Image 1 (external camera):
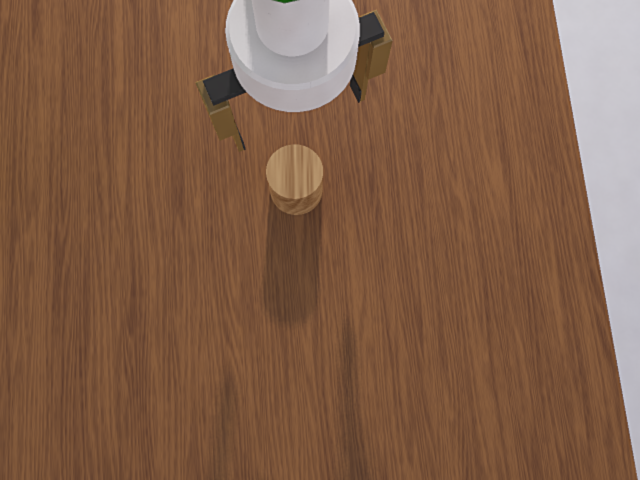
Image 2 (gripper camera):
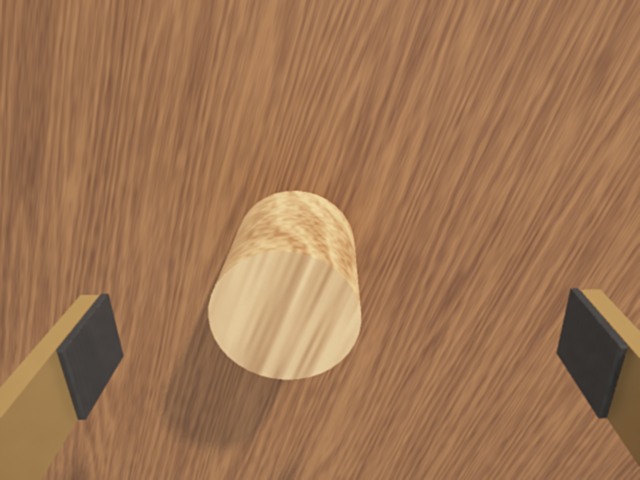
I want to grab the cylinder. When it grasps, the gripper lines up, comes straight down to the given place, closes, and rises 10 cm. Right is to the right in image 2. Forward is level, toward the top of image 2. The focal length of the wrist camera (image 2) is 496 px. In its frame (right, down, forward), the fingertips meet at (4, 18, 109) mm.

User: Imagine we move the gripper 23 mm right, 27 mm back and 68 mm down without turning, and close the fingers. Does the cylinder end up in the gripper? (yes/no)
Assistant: no

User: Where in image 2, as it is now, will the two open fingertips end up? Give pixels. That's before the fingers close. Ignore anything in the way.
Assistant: (263, 279) and (530, 276)
